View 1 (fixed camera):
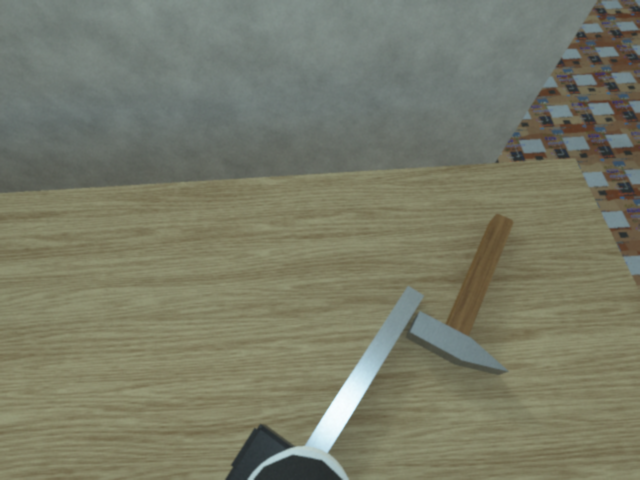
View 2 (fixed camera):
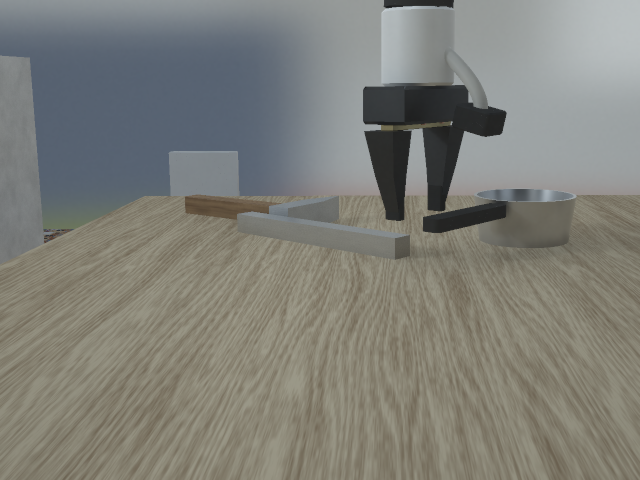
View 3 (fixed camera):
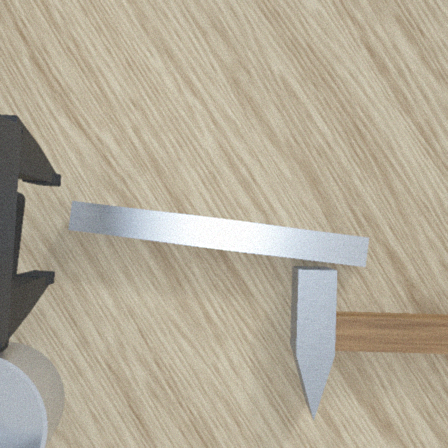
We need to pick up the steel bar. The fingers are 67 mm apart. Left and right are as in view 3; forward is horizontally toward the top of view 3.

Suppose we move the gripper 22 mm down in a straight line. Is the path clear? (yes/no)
yes
